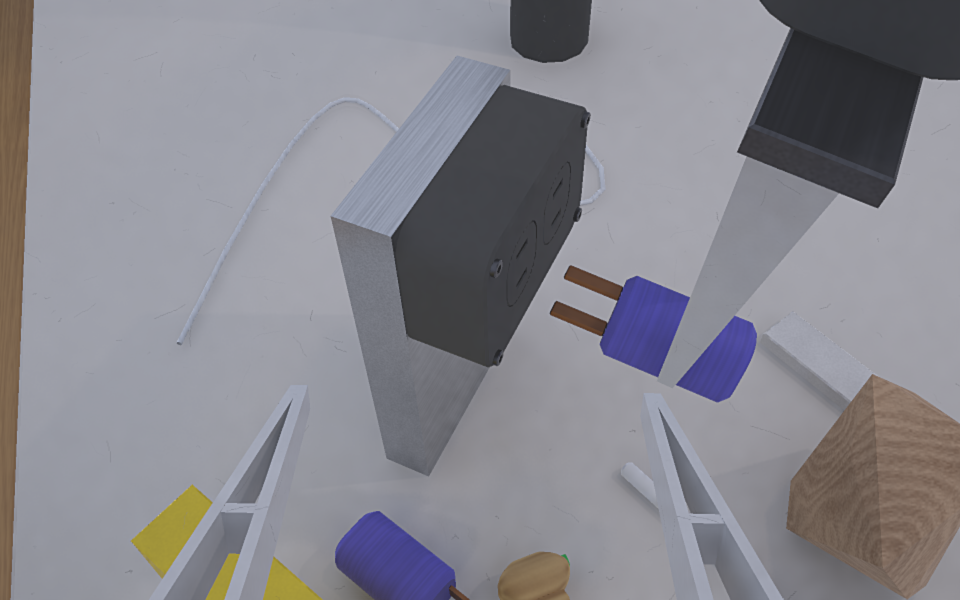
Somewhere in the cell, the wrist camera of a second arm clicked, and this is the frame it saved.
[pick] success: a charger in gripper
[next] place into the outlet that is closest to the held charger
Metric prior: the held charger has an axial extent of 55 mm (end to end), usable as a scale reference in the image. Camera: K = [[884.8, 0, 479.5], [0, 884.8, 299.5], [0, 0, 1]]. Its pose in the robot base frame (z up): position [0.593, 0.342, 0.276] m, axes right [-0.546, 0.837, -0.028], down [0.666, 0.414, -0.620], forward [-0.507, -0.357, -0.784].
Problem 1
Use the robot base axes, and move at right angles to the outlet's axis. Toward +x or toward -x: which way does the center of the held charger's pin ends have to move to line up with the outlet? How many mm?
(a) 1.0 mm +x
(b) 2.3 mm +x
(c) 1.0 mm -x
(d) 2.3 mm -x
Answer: d

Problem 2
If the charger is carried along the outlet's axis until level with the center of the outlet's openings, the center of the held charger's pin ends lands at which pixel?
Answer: (518, 275)

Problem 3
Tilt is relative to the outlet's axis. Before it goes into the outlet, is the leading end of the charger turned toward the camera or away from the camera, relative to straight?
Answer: toward

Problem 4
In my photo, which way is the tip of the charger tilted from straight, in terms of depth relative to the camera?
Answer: Toward the camera

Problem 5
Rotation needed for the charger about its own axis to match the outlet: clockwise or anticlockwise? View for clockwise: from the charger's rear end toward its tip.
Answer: Anticlockwise

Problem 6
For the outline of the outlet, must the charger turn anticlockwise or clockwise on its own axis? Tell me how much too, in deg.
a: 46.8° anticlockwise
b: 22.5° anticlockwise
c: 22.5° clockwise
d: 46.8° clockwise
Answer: b

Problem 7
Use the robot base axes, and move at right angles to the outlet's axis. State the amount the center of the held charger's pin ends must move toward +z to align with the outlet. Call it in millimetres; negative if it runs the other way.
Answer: +2.6

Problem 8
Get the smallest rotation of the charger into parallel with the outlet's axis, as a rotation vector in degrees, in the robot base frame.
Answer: [10, 1, -3]

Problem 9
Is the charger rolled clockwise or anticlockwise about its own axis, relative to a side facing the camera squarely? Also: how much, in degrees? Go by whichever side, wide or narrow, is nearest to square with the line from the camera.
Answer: 30.5° anticlockwise

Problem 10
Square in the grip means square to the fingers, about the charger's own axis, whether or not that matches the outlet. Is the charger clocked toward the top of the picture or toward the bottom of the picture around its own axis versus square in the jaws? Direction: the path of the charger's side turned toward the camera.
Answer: Up

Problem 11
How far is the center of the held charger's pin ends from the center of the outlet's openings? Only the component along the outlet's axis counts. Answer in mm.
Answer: 12.6 mm

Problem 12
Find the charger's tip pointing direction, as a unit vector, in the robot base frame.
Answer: [0.18, -0.97, 0.17]

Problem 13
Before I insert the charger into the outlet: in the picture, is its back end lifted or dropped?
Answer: Dropped

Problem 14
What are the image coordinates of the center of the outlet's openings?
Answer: (522, 264)

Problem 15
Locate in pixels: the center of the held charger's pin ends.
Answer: (559, 289)
